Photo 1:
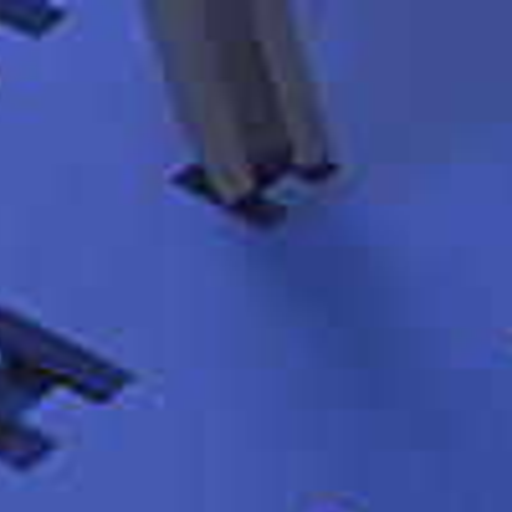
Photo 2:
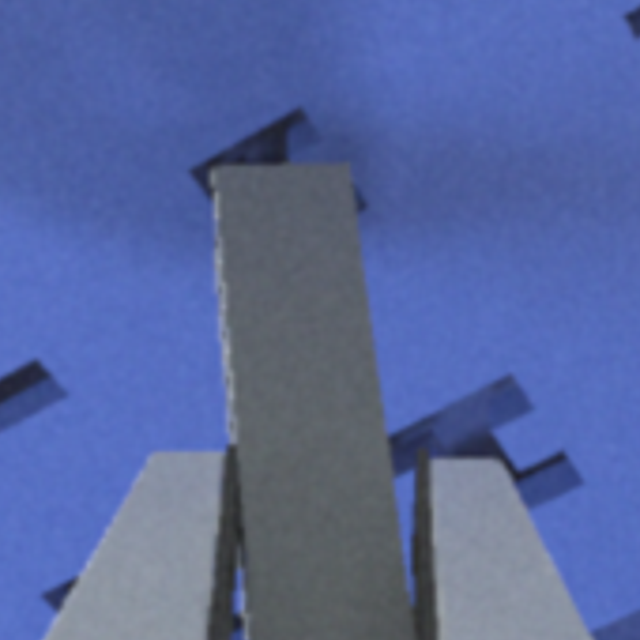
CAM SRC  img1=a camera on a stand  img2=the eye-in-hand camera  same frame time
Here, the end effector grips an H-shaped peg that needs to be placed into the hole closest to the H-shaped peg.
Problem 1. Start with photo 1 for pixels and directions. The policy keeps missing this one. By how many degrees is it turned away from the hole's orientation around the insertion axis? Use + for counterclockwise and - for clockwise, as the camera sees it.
-33°
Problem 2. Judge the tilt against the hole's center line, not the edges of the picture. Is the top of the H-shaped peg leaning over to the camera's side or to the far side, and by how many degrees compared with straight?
To the camera's side, 8 degrees.
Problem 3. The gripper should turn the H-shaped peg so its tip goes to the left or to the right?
So the tip goes to the left.
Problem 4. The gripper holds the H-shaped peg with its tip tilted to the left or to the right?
The tip is tilted to the right.
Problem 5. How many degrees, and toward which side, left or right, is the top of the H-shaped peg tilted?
12 degrees, left
